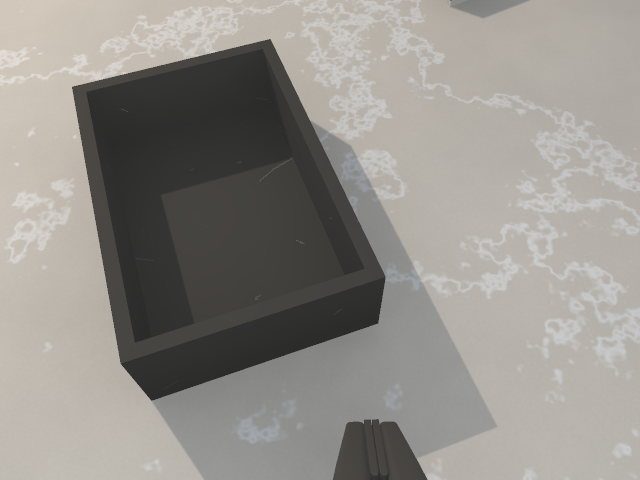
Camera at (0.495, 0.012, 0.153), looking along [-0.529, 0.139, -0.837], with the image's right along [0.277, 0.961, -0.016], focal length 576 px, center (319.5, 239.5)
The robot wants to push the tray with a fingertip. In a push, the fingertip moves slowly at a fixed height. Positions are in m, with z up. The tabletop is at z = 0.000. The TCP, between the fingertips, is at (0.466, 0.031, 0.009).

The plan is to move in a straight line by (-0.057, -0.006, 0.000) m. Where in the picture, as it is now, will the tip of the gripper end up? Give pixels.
(289, 260)

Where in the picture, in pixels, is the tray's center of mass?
(219, 206)

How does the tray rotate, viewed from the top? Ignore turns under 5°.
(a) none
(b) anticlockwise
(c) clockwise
b
